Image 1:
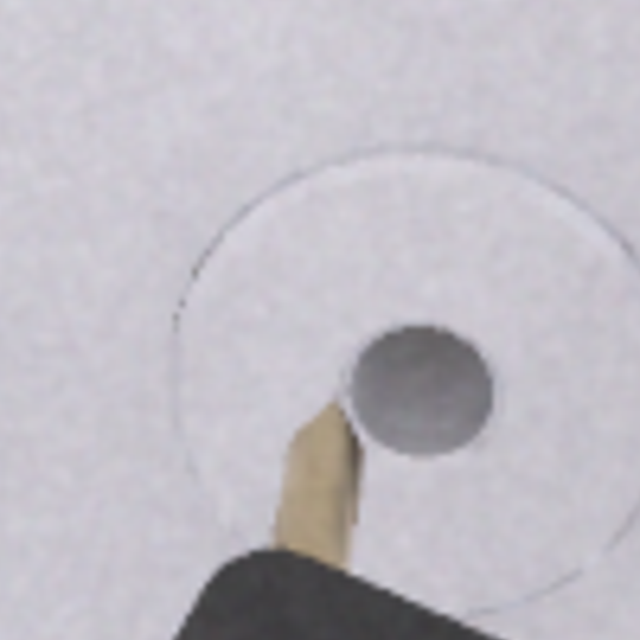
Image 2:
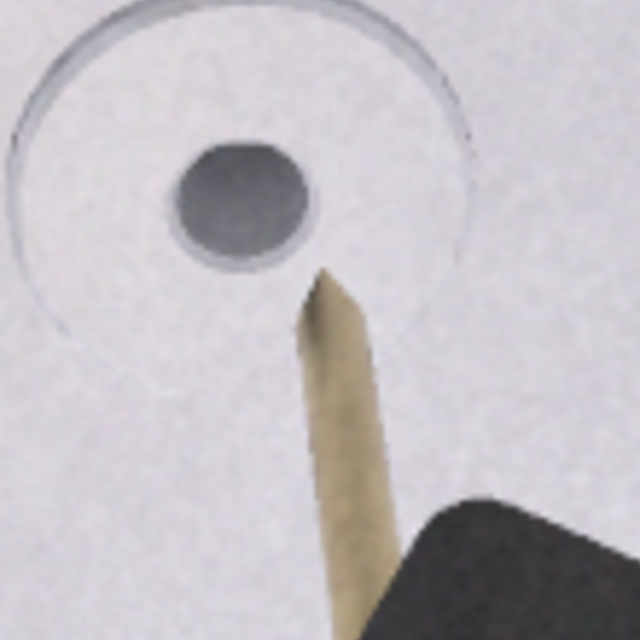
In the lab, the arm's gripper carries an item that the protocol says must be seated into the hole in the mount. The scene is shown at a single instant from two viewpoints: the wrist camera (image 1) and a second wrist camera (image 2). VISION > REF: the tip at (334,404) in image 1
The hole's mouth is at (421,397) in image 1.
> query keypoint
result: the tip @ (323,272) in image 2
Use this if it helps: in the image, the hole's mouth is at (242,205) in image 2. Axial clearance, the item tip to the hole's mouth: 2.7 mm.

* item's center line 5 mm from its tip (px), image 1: (321,486)
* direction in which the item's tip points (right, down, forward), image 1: [0.09, -0.28, 0.96]
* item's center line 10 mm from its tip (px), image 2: (347,449)
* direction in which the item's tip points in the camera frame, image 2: [-0.09, -0.37, 0.93]
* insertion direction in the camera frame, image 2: [-0.09, -0.37, 0.93]
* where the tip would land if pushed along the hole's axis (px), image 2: (317,229)
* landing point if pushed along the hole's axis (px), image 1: (340,363)
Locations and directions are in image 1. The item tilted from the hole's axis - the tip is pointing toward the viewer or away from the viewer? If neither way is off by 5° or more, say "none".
none
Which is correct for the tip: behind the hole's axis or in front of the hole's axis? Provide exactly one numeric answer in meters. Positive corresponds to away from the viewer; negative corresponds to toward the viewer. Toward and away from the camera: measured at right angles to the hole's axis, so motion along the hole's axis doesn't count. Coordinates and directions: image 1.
-0.0007
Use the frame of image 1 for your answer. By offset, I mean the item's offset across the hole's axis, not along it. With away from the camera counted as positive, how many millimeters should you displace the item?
0.7 mm
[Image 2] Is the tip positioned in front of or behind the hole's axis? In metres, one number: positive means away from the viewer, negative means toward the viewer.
0.0012
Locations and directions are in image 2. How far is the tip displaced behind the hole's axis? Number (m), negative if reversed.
0.0012
